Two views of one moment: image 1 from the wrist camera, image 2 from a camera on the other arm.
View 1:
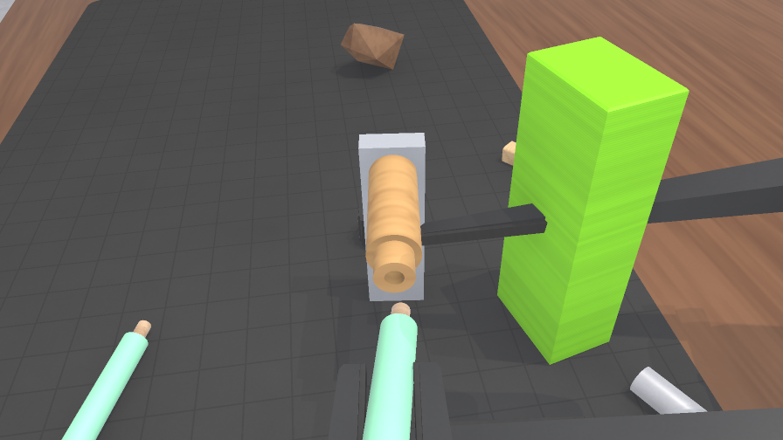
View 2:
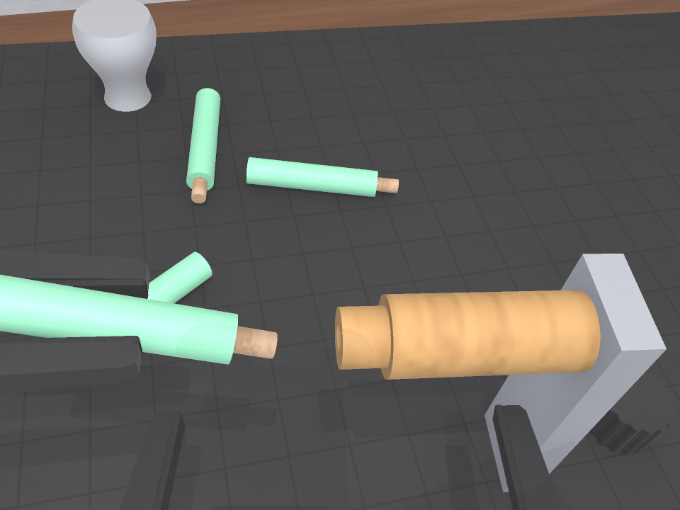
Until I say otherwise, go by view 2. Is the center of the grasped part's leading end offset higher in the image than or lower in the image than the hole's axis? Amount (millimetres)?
1 mm lower
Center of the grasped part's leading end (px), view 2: (274, 345)
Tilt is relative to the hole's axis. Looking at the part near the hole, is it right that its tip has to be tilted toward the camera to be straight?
Yes
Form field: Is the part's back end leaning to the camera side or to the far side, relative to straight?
The back end leans 8° to the camera side.
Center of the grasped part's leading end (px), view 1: (401, 309)
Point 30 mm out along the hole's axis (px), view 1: (395, 378)
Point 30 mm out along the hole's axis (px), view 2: (161, 343)
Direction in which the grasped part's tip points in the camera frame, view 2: [0.95, 0.19, 0.24]
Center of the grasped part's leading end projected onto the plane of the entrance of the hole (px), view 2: (339, 343)
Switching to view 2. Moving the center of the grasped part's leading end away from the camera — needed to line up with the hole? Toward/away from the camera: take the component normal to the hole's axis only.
Yes
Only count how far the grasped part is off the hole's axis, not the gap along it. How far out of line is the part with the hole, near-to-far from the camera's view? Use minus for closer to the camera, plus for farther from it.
-1 mm
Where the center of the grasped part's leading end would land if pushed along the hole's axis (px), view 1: (400, 276)
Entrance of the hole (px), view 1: (394, 278)
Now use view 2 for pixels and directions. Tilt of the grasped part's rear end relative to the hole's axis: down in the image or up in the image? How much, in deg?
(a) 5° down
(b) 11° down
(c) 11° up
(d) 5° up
c
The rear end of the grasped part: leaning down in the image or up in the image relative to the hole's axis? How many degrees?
11° up
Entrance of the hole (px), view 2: (338, 337)
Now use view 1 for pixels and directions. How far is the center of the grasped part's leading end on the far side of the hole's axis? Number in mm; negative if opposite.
-1
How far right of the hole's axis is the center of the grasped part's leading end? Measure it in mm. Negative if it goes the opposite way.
+1
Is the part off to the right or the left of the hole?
It's off to the right.
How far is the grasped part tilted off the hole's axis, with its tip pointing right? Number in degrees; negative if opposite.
+5
